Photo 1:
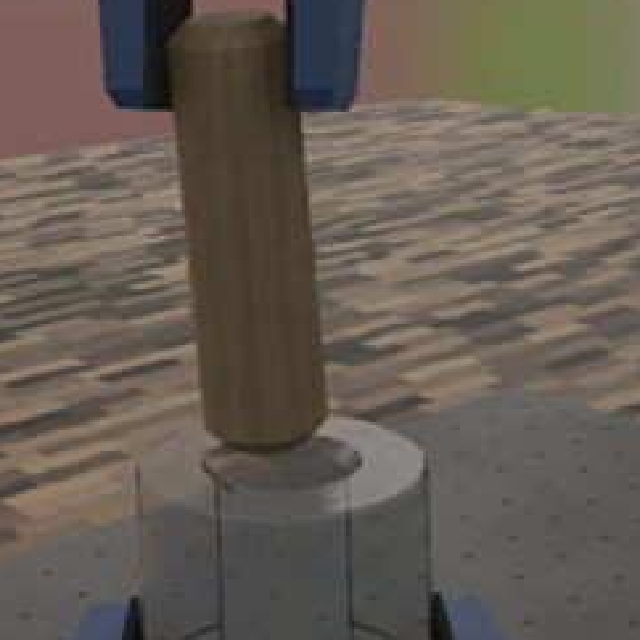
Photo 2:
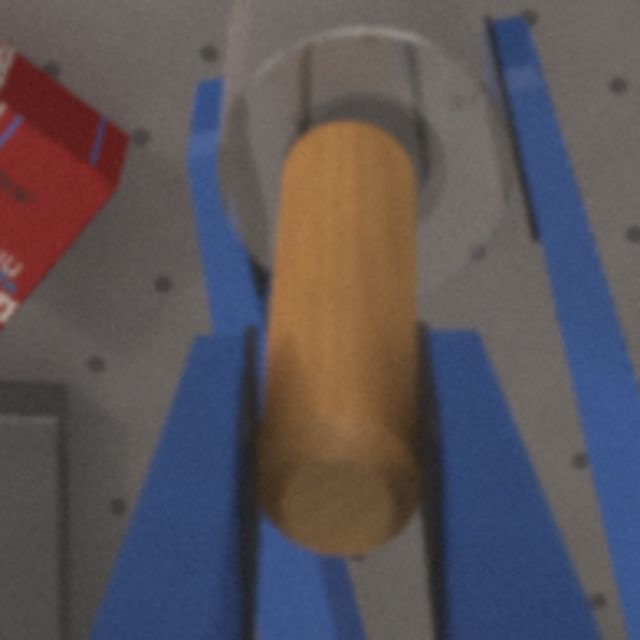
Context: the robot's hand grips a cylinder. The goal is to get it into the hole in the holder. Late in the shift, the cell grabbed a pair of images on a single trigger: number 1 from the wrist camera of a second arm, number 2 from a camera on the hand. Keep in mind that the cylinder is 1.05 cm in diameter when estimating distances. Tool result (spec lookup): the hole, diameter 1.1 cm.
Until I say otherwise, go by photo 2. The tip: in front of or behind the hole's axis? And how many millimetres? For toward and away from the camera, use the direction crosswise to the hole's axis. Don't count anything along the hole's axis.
1.1 mm in front
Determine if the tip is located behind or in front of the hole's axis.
In front
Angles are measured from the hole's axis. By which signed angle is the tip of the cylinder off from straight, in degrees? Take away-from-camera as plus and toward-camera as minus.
-5°
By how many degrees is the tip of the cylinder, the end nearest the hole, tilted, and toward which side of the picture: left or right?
3° to the right
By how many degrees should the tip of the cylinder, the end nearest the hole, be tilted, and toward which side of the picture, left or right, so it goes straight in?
3° to the left
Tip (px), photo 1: (267, 437)
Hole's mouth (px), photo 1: (281, 459)
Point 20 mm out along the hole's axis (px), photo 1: (273, 217)
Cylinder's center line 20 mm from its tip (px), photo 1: (245, 202)
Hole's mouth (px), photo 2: (364, 170)
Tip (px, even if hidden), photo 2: (349, 167)
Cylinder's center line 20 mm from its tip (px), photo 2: (343, 337)
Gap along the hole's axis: 1.4 mm
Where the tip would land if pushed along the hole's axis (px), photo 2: (348, 158)
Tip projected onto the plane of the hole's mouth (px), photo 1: (268, 454)
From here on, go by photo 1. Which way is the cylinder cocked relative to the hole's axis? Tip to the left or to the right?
Right
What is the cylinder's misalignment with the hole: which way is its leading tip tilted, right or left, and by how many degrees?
Right, 4 degrees
